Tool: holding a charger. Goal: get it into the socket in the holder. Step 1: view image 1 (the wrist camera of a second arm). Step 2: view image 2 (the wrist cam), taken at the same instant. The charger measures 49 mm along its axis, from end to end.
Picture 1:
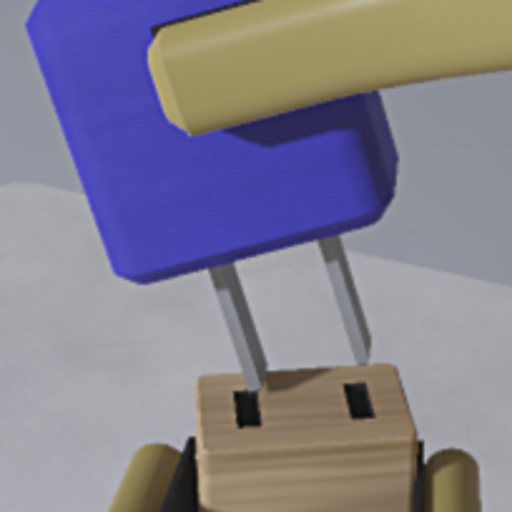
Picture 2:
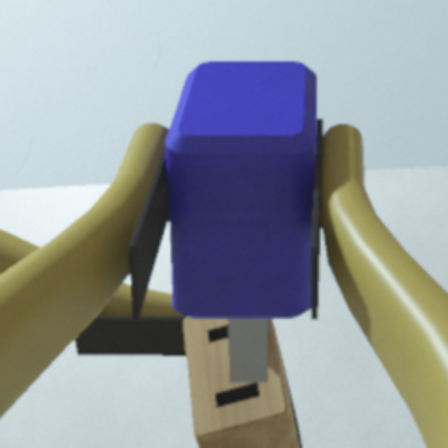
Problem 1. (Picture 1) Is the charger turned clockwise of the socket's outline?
Yes.
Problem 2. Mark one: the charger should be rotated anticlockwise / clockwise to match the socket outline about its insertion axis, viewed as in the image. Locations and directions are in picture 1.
anticlockwise
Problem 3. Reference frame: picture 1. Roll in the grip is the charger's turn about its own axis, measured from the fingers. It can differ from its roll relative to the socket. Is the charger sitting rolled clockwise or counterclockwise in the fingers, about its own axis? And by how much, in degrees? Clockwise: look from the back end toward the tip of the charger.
1° counterclockwise
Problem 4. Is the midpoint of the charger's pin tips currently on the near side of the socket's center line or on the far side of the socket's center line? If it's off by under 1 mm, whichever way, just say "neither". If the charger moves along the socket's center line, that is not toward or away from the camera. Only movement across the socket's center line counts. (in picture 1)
Far side
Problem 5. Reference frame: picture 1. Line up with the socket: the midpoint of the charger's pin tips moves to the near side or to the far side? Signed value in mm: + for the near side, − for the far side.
3.7
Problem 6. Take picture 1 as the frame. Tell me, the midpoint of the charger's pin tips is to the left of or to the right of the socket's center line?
Right
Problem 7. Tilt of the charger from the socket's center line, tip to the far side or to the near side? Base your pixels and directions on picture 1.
Near side
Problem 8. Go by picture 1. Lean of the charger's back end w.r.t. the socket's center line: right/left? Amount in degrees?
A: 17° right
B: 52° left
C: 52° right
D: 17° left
D
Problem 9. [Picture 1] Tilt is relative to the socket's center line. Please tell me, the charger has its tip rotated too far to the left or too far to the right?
Too far to the right.
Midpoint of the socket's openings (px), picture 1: (303, 404)
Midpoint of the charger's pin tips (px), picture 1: (312, 368)
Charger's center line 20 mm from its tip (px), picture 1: (260, 208)
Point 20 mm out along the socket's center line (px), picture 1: (304, 246)
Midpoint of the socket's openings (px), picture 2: (232, 362)
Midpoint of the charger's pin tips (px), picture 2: (251, 355)
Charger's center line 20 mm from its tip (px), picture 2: (249, 254)
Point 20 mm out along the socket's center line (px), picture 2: (212, 290)
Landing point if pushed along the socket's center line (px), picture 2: (253, 363)
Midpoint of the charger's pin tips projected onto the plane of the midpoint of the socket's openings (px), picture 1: (312, 386)
